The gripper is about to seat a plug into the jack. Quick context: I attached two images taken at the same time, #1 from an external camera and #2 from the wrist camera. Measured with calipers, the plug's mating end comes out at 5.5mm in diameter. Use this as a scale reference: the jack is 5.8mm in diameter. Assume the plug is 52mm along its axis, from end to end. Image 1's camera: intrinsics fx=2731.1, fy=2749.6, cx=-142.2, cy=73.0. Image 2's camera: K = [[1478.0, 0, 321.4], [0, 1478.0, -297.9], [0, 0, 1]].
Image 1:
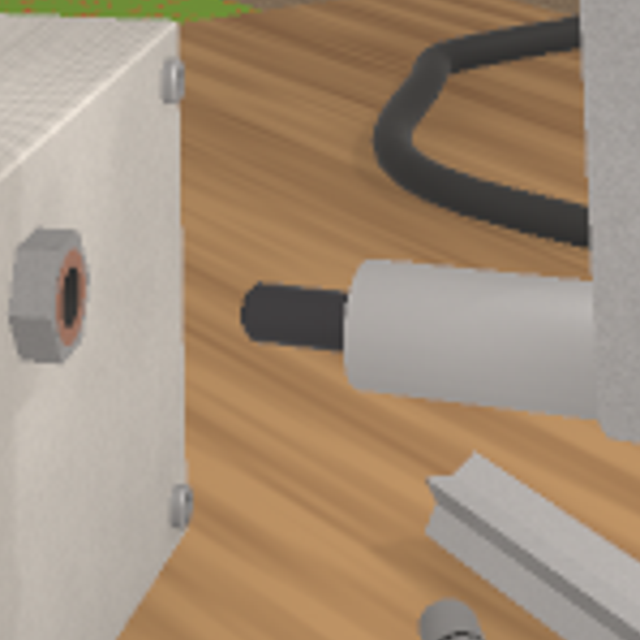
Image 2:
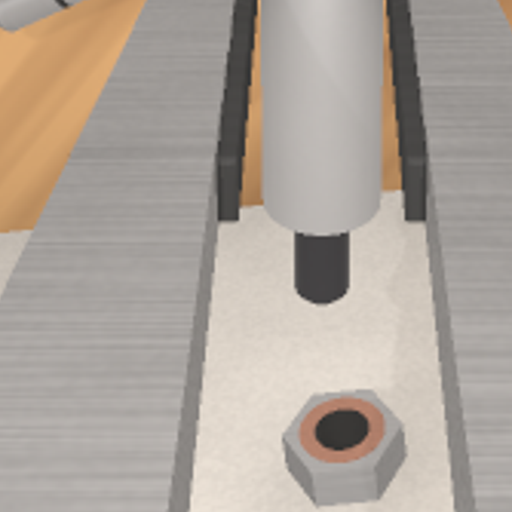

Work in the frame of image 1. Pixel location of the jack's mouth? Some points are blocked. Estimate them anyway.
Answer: (70, 297)
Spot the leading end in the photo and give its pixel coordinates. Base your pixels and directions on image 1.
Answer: (248, 311)
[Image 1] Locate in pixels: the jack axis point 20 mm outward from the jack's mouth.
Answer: (280, 313)
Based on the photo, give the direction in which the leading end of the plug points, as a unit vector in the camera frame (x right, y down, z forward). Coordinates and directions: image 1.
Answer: [-0.88, -0.07, 0.47]
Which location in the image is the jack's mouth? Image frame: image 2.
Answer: (342, 429)
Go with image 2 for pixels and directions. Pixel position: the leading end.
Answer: (321, 292)
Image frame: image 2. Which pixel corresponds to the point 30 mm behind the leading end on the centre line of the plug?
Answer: (321, 27)
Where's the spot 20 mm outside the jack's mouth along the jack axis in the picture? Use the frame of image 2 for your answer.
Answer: (318, 266)
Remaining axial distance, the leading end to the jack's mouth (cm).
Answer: 1.7 cm
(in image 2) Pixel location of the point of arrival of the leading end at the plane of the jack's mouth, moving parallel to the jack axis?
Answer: (341, 429)
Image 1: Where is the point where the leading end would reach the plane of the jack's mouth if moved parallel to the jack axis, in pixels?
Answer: (70, 297)
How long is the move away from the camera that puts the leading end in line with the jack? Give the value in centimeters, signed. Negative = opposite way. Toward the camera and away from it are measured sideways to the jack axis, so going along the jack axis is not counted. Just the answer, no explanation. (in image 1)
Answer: 0.0
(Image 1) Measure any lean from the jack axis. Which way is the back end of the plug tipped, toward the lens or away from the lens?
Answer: Toward the lens
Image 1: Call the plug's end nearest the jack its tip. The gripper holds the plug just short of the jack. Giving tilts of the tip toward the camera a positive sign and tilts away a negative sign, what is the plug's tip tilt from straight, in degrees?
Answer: -7°
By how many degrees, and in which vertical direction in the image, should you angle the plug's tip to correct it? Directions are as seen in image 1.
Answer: 2° down
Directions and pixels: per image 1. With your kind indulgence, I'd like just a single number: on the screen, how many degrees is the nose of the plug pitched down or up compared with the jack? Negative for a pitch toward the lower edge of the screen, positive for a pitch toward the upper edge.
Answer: +2°
